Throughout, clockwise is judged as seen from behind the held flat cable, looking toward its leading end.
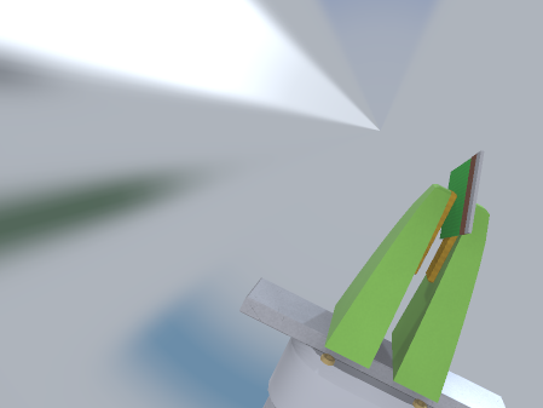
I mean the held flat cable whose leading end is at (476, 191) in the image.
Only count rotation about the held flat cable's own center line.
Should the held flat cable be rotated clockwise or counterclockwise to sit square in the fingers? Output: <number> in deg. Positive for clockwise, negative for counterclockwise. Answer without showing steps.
-15.0
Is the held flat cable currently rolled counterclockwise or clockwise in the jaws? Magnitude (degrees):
Clockwise, 15.0°
